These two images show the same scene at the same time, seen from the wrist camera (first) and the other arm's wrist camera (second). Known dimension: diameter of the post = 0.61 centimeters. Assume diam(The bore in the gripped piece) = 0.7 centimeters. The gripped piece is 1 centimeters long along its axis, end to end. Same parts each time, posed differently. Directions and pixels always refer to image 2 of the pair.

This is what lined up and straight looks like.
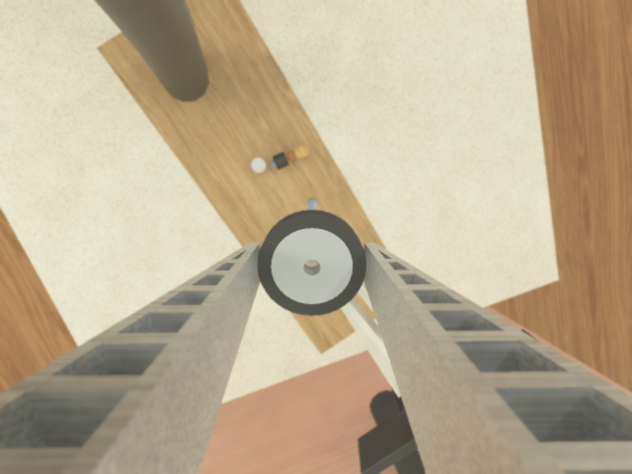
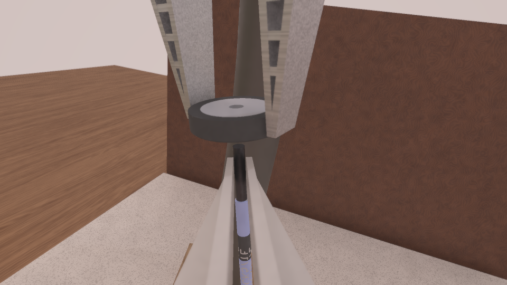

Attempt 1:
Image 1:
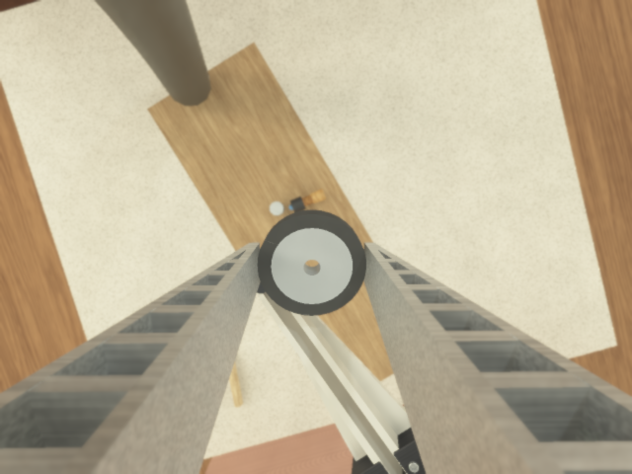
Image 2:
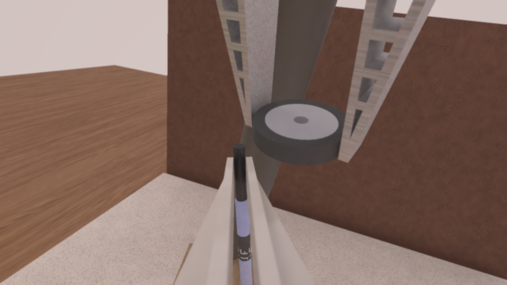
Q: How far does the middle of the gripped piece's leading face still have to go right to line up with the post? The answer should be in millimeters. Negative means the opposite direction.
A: -29.8

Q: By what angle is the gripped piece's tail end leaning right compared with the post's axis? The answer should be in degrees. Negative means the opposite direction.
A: 2.1

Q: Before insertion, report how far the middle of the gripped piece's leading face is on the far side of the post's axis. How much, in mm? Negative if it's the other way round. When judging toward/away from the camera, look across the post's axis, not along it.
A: -1.0

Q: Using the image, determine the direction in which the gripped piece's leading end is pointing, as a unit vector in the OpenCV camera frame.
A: [0.00, 0.83, 0.56]

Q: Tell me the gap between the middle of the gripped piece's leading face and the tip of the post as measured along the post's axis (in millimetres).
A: 4.6

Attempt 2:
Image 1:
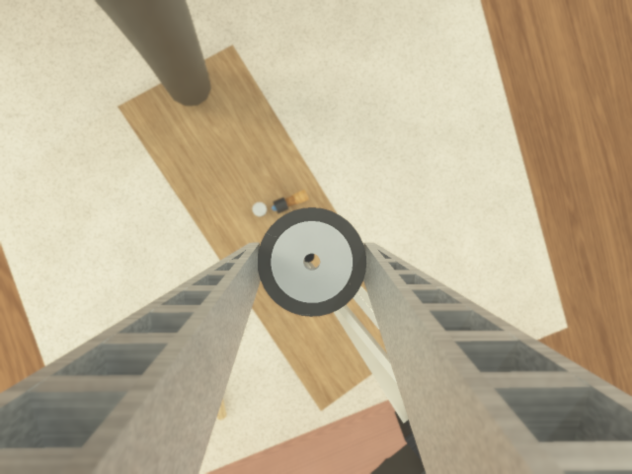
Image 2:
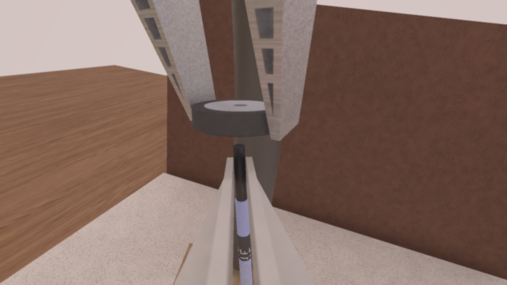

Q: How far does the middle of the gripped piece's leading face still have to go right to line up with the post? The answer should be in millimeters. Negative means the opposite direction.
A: -1.4

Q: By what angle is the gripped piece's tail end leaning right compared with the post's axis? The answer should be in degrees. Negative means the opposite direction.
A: 2.8

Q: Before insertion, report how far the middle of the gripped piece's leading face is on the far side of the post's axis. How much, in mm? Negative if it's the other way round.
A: -1.3

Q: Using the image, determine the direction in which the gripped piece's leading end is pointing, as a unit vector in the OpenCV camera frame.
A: [-0.01, 0.96, 0.28]

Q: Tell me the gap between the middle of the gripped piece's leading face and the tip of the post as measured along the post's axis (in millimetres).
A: 11.3
